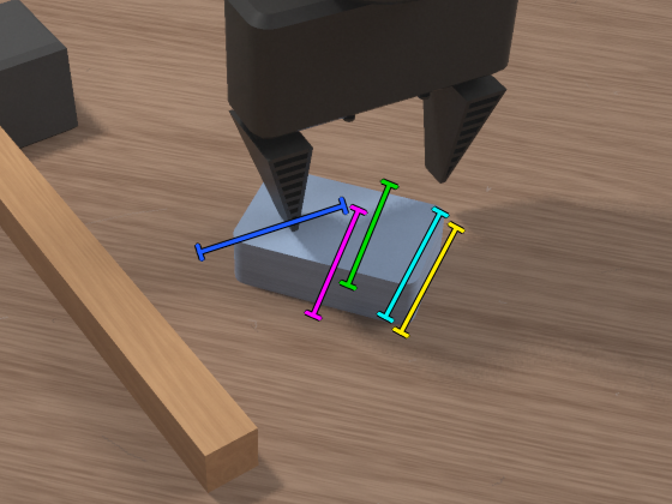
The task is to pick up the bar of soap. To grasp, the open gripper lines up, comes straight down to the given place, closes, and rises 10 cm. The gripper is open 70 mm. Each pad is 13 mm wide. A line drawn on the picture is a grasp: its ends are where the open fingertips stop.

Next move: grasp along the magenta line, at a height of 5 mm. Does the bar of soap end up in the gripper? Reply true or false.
true
